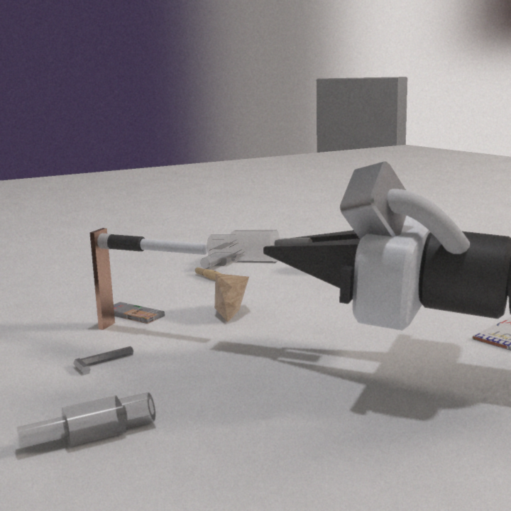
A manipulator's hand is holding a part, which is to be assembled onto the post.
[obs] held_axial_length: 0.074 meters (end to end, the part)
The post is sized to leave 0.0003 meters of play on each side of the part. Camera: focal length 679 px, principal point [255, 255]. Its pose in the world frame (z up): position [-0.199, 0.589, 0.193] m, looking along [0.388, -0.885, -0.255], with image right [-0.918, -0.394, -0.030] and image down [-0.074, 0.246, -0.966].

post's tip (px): [205, 249]
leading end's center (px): [212, 246]
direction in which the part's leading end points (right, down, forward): [-0.92, -0.01, 0.39]
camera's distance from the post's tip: 49.9 cm
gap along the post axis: 7.7 mm
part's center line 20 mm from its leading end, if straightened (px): [237, 248]
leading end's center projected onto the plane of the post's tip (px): [202, 245]
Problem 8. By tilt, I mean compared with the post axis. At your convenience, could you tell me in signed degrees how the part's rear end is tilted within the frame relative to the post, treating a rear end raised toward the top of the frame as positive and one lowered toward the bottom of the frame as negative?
+4°
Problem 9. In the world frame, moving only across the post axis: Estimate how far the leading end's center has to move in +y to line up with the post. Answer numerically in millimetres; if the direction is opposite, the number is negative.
-5.1
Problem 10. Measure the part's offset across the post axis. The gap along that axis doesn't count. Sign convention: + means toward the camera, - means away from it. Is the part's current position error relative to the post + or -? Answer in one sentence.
The error is +.
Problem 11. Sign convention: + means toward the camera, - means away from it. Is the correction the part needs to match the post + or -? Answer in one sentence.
The correction is -.
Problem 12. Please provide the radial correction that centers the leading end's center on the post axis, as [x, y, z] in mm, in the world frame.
[0.0, -5.1, -4.1]
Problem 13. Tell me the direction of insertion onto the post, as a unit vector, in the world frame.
[1.00, 0.00, 0.00]
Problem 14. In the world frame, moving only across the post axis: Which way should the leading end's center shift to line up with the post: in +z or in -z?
-z
